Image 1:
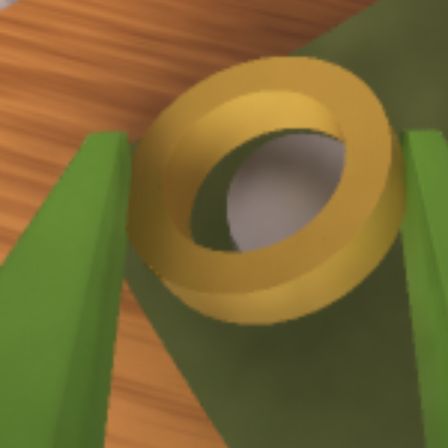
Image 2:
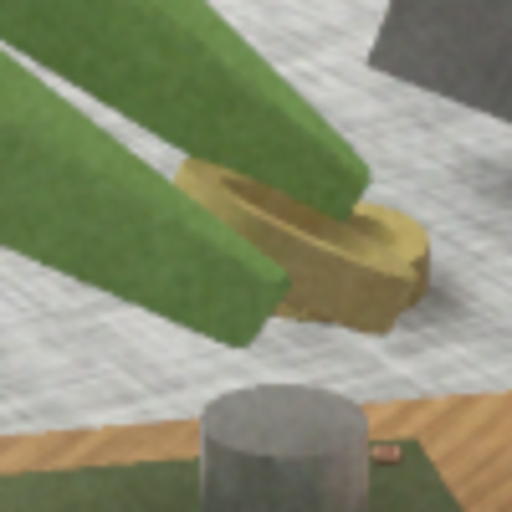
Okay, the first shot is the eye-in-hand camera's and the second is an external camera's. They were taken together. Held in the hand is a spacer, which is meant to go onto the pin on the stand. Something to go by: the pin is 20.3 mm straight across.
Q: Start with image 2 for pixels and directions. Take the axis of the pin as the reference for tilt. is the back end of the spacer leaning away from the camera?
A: yes

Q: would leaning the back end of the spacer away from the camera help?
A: no

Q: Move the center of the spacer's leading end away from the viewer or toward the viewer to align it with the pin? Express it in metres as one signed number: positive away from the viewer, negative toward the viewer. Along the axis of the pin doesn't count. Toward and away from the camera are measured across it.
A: -0.0045

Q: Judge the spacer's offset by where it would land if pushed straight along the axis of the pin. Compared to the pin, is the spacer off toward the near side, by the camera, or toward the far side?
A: Toward the far side, 4.5 mm.

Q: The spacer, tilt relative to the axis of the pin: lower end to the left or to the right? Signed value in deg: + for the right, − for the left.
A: -25

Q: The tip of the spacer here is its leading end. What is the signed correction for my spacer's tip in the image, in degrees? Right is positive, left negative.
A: 25°
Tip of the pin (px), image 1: (304, 206)
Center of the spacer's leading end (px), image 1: (276, 203)
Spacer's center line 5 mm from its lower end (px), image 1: (261, 181)
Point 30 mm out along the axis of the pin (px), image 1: (314, 152)
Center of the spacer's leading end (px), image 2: (271, 276)
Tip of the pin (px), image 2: (284, 419)
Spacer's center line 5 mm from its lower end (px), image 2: (289, 239)
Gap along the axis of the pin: 0.0169 m
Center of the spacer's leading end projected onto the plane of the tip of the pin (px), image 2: (271, 403)
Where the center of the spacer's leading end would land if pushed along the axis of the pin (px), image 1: (274, 227)
